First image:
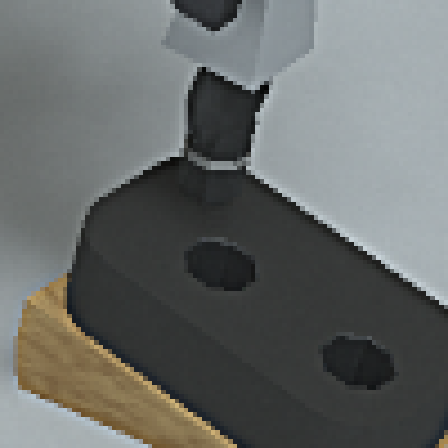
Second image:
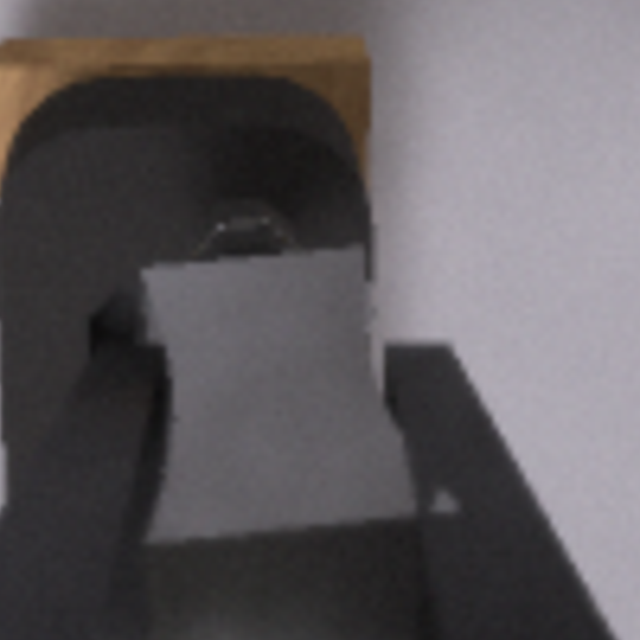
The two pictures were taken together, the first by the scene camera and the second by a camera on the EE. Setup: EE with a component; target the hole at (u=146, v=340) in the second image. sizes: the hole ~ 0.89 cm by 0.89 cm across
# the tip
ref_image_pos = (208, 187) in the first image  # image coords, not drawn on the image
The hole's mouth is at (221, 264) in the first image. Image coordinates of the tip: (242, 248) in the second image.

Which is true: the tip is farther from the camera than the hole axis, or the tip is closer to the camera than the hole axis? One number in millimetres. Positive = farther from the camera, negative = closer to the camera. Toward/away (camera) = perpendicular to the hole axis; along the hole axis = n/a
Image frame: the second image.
-9
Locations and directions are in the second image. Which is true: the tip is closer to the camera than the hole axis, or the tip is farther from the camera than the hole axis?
Closer
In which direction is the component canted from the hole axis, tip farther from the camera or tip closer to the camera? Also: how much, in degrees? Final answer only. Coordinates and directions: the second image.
Farther, 5 degrees
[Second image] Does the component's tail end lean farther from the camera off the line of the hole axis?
No
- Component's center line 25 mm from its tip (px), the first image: (244, 20)
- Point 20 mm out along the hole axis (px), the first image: (258, 139)
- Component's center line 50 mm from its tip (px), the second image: (300, 579)
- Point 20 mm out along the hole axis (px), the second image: (142, 472)
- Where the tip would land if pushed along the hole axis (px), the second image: (241, 233)
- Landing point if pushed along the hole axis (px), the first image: (203, 204)
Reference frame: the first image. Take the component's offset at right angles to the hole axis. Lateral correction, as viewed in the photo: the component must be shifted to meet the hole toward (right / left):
Right
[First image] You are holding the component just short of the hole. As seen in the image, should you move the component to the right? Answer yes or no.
Yes
